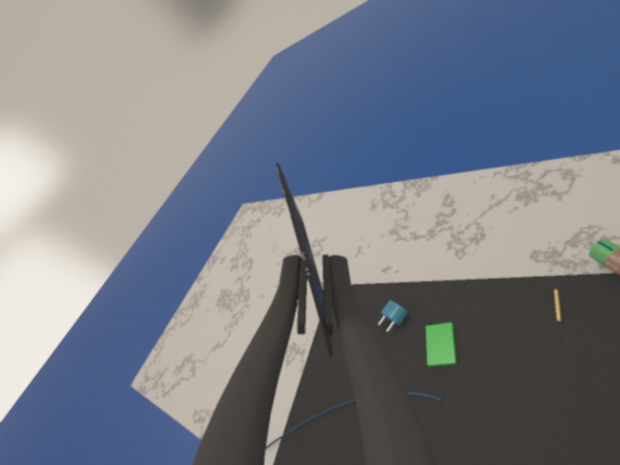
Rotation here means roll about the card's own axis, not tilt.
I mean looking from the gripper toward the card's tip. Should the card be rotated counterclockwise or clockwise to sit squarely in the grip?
Clockwise
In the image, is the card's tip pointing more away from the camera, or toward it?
Away
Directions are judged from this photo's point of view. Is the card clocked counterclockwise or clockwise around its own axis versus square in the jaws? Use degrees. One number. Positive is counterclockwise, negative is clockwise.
16
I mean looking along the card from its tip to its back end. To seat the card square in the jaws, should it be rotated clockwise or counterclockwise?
Counterclockwise
